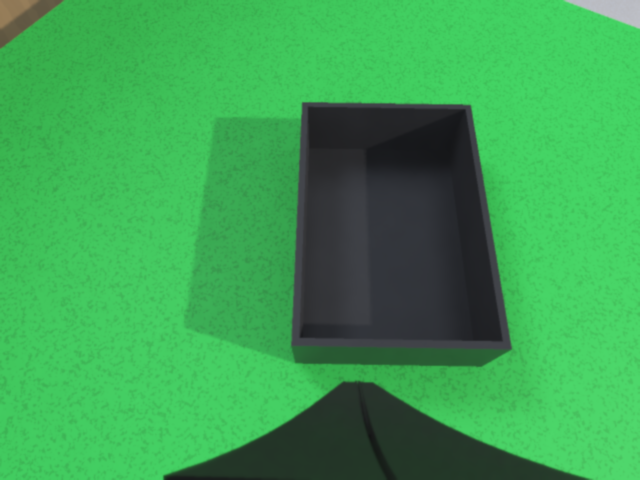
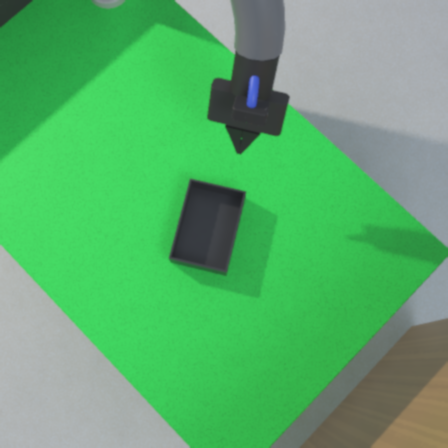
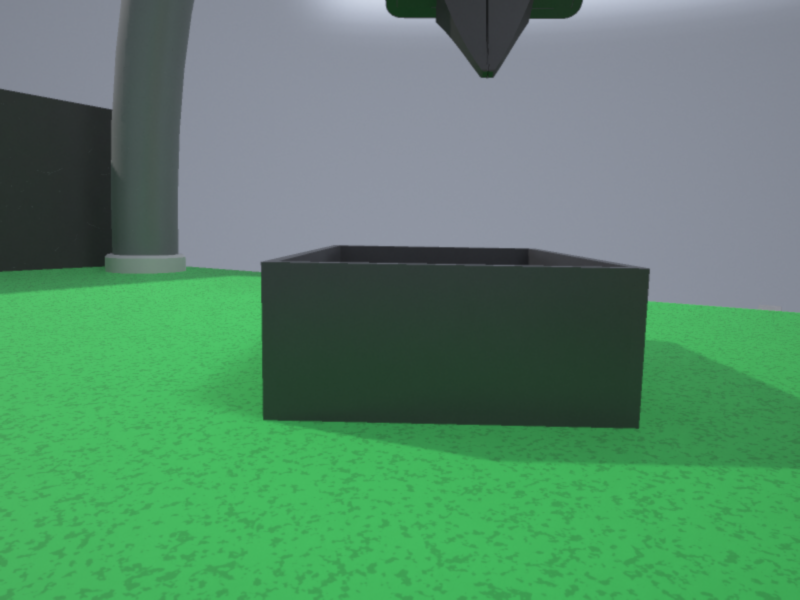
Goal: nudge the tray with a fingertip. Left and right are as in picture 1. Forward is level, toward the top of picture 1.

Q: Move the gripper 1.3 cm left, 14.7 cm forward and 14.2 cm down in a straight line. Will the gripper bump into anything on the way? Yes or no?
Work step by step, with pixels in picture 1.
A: Path of the gripper's tip: (357, 391) to (314, 197)
Height above the table: 14.7 cm to 0.5 cm
After 15.6 cm, a finger hits the tray at (303, 225).
Answer: Yes
